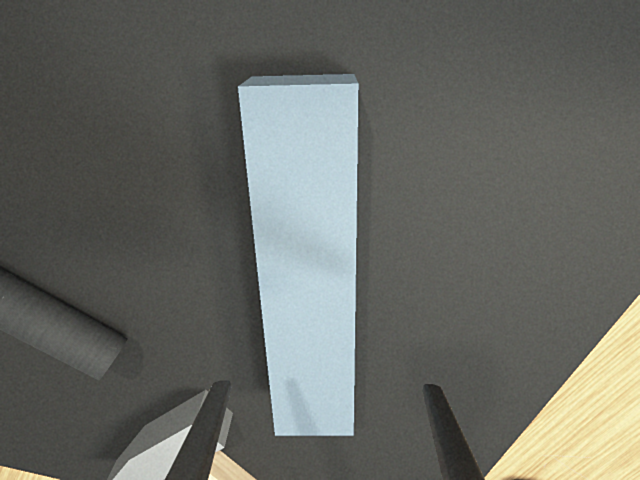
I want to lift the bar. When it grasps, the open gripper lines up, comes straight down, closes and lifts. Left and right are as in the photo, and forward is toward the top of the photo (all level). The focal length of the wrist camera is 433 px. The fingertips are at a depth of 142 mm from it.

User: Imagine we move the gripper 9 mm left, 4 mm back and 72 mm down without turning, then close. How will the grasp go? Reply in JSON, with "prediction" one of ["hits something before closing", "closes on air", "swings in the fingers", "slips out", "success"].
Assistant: {"prediction": "success"}

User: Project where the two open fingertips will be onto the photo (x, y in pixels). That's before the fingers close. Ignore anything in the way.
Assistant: (243, 278) and (374, 280)
